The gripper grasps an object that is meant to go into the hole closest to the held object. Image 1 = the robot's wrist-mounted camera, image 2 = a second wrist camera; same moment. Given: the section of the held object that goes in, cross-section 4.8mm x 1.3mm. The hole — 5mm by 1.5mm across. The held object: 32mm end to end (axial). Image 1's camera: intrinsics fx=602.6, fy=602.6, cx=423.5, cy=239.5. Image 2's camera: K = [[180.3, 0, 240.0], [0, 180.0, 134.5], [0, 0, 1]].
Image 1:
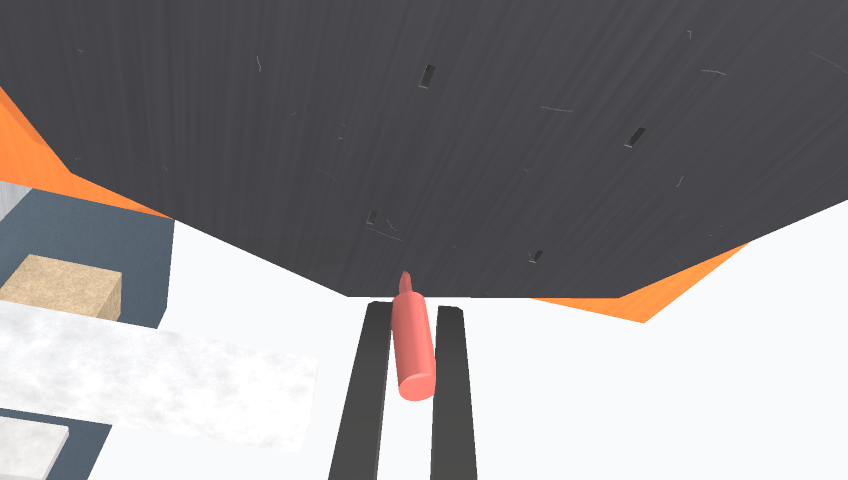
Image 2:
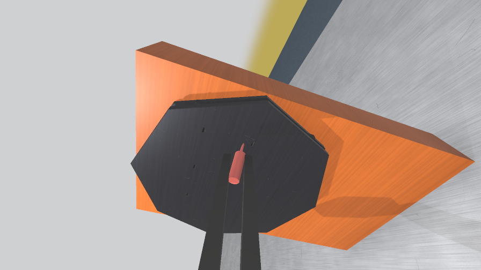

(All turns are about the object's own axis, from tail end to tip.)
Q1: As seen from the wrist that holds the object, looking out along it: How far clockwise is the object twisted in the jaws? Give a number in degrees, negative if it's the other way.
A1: 15.2
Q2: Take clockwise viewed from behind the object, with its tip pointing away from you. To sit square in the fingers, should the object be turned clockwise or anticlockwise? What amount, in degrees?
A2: Anticlockwise, 15.2°
